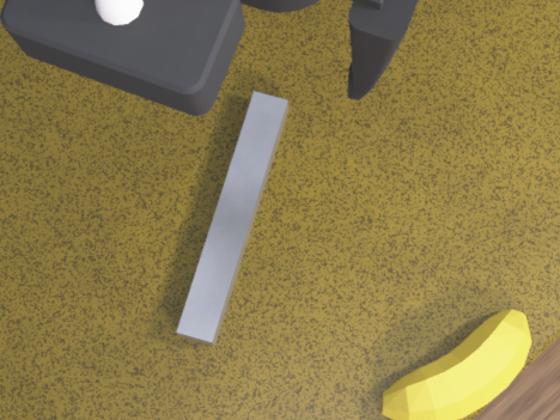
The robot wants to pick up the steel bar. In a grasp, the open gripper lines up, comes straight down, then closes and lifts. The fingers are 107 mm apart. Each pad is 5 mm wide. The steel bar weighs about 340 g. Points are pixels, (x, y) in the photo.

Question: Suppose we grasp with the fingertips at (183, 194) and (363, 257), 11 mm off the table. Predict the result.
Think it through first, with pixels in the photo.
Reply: Way in: clear.
The fingers overlap it by 3 mm from their tips.
Width at the pads: 20 mm
Once gripped, the pads press on it head-on.
Weight: about 340 g
Center of mass: (234, 216), 2 mm horizontally from the middle of where it's gripped
The pads can hold that.
Answer: It's held firmly, and lifts cleanly.
